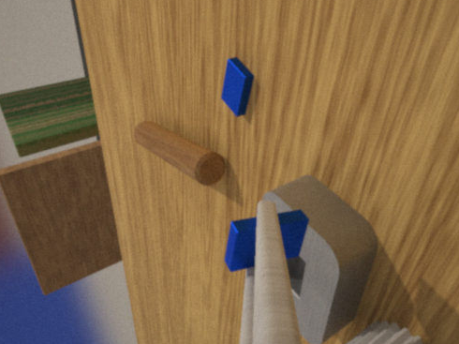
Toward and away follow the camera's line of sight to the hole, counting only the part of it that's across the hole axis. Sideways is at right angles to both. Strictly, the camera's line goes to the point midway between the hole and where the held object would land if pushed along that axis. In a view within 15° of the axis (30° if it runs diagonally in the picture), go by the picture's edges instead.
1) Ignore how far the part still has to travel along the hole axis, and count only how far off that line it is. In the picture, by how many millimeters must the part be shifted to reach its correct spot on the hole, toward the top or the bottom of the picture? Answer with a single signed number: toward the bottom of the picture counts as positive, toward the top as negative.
+9 mm
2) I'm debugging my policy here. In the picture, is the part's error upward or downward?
Upward
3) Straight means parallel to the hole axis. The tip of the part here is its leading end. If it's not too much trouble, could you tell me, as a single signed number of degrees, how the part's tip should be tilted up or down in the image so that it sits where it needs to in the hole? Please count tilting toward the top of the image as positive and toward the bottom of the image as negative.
+14°
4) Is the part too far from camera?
No
